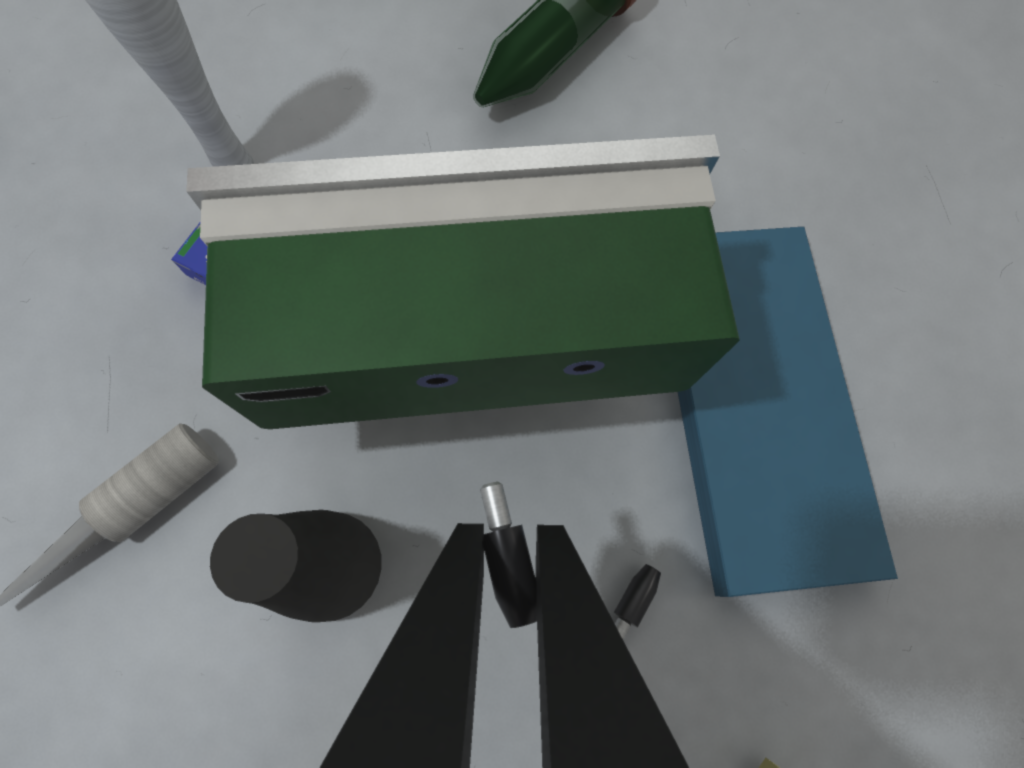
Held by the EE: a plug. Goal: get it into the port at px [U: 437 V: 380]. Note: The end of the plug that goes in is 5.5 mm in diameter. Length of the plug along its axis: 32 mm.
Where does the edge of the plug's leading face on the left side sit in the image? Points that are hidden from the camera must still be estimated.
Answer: [482, 485]
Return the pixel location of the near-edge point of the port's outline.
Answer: [436, 377]
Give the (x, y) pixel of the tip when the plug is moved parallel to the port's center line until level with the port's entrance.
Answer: [478, 358]
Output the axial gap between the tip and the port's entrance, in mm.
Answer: 32
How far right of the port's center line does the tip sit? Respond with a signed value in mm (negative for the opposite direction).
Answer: 11
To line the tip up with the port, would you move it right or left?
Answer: Left
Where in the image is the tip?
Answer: [490, 483]
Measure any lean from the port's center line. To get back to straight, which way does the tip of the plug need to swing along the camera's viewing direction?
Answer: Away from the camera
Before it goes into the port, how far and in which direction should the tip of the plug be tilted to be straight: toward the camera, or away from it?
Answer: 3° away from the camera
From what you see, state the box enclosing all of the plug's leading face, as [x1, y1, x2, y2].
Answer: [482, 481, 498, 485]
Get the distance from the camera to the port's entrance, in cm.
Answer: 17.5 cm
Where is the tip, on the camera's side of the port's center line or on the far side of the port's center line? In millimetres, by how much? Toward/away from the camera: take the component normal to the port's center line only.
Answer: 15 mm to the camera's side
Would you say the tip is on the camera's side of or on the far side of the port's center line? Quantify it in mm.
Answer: 15 mm to the camera's side
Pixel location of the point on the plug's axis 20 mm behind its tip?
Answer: [510, 568]
